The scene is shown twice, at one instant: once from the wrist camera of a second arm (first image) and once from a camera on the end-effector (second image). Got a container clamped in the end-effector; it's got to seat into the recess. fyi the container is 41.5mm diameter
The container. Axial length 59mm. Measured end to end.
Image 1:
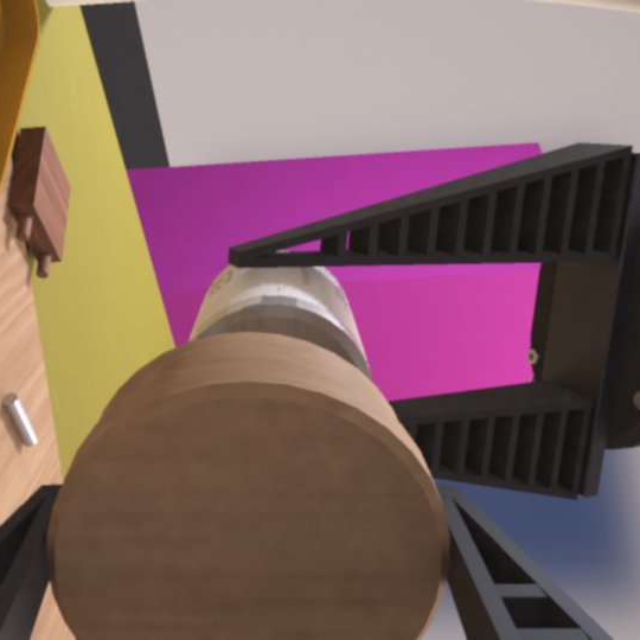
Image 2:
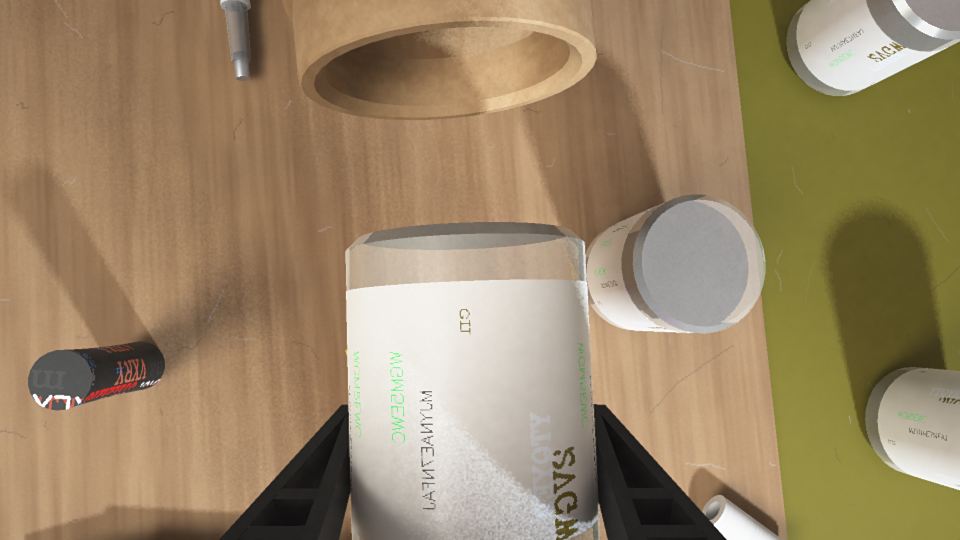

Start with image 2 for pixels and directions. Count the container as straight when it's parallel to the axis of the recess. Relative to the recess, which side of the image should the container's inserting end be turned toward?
Left

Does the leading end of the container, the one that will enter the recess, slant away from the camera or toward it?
away

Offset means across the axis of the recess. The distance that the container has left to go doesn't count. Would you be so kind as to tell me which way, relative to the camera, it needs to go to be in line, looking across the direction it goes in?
Away from the camera

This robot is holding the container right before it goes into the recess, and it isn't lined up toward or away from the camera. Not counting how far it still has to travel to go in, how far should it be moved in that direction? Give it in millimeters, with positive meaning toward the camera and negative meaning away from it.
-5.2 mm

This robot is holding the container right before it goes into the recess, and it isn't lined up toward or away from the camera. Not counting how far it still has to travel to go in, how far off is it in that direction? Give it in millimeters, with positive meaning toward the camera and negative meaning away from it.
+5.2 mm
